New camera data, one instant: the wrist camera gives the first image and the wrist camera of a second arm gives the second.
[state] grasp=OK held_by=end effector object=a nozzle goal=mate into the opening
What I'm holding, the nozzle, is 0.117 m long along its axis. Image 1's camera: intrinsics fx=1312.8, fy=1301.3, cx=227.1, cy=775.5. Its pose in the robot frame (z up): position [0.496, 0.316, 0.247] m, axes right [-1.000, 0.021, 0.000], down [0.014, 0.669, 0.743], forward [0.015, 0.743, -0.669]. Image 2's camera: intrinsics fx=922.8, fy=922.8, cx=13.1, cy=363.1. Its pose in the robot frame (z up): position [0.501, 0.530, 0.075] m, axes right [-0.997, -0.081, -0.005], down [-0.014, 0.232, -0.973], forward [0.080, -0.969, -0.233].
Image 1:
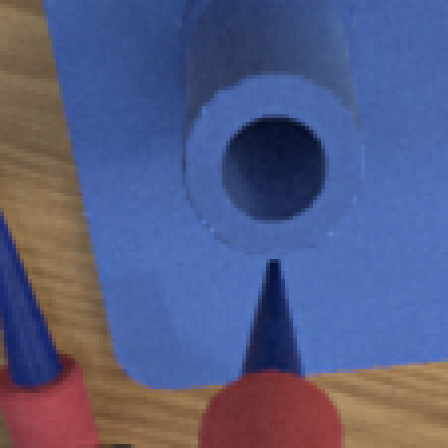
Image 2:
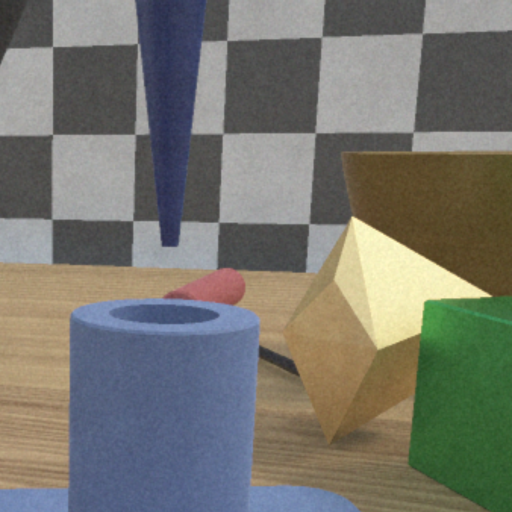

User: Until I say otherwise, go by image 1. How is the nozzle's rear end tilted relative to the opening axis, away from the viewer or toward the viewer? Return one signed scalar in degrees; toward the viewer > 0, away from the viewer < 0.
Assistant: -1
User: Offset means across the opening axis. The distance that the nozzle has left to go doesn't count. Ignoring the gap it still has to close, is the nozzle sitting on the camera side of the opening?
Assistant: No
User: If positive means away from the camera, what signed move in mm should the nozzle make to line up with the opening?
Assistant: -9 mm
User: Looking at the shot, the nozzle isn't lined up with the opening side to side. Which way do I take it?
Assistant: Right
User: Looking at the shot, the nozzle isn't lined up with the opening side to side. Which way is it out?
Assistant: Left
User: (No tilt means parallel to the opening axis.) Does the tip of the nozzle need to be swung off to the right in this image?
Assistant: No.
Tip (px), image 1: (273, 265)
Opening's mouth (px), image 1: (274, 170)
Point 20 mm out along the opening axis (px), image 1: (277, 232)
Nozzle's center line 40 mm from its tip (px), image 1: (270, 423)
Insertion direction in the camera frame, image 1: [0.00, -0.74, 0.67]
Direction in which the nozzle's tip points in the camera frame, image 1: [0.03, -0.76, 0.65]
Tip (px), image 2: (170, 245)
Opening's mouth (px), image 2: (163, 313)
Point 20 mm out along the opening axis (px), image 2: (168, 170)
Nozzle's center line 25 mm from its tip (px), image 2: (170, 43)
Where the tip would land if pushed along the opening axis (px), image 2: (167, 326)
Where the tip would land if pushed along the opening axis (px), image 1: (272, 232)
